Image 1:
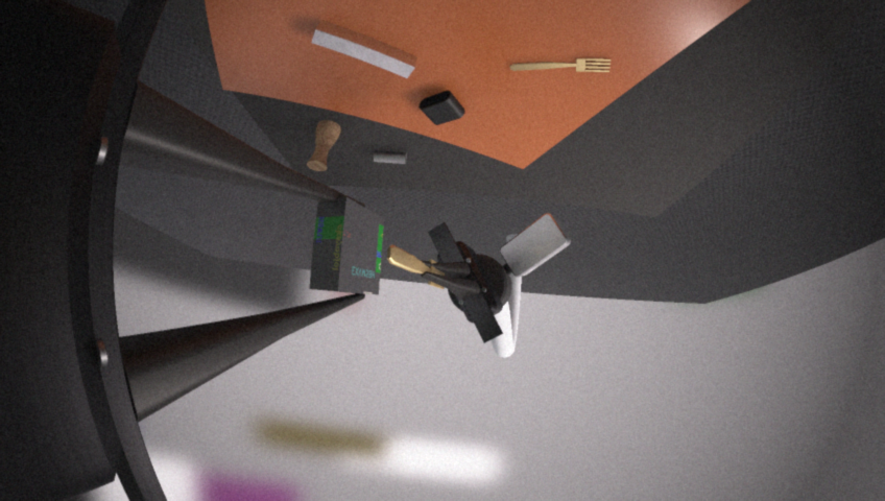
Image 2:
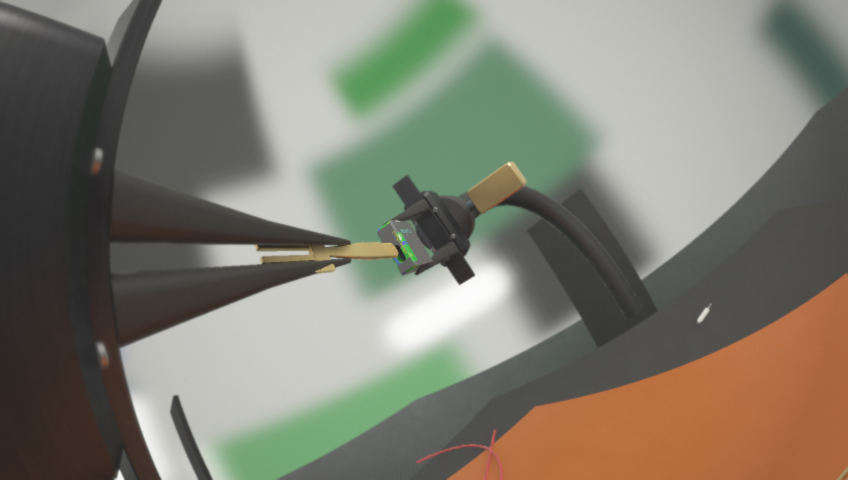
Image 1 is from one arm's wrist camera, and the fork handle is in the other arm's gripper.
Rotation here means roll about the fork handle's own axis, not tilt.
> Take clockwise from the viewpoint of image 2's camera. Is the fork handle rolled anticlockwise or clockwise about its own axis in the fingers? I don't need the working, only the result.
Anticlockwise
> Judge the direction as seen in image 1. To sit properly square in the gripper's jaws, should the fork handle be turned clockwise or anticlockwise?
Anticlockwise
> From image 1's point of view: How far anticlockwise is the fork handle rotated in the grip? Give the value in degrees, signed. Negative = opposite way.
-29
